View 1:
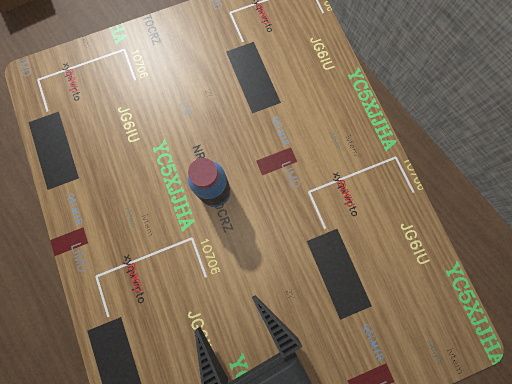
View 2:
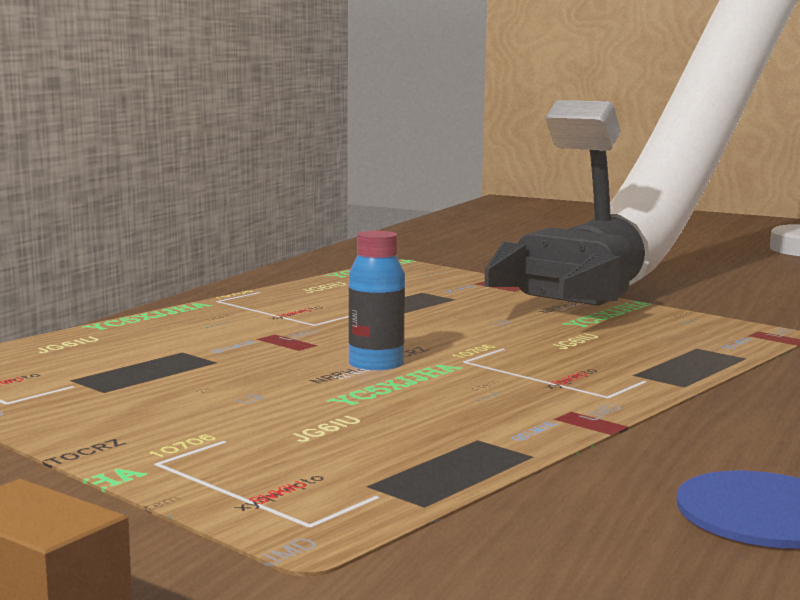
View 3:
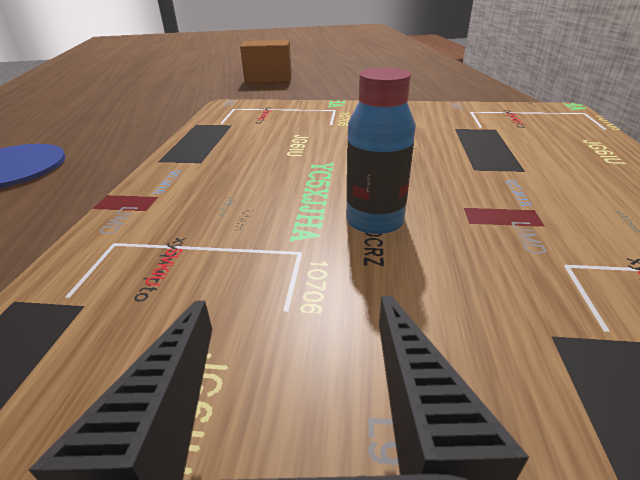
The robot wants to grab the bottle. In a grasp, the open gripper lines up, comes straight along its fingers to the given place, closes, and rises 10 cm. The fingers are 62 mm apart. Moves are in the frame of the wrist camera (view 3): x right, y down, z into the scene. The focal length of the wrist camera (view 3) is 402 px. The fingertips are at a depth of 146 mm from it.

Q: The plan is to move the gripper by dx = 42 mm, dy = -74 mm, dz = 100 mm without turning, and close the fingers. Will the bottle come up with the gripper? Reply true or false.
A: true

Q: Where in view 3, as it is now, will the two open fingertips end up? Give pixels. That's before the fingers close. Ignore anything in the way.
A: [322, 163] and [423, 160]

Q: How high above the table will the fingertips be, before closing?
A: 43 mm
